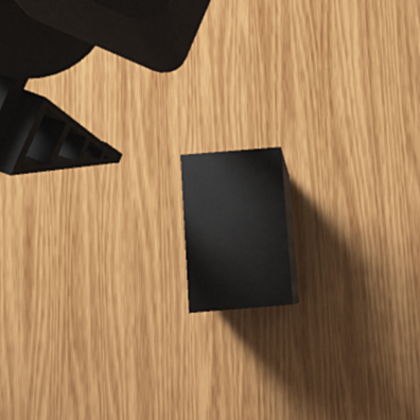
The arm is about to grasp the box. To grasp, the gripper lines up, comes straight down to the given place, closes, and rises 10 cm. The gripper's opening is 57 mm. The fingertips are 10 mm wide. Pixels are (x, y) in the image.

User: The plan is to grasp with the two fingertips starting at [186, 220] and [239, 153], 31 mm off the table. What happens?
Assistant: It slips out as the fingers close.
